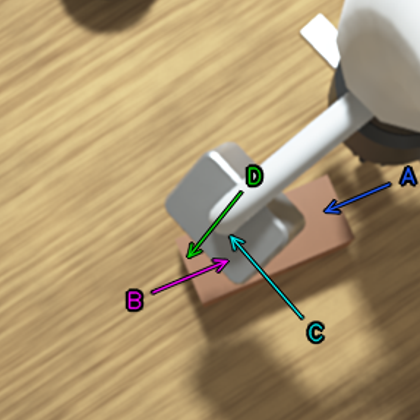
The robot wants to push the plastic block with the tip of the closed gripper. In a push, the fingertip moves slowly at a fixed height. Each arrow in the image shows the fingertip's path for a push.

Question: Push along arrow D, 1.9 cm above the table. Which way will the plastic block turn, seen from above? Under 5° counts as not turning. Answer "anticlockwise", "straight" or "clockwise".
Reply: anticlockwise
